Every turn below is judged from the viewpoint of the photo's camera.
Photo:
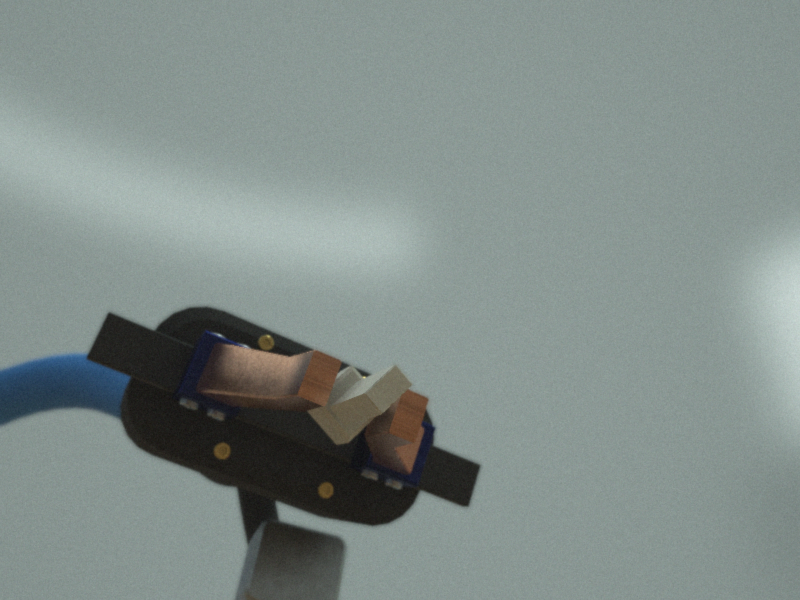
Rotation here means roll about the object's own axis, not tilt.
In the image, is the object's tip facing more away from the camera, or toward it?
toward
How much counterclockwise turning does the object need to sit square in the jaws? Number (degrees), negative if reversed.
27.5
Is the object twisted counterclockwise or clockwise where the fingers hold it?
clockwise
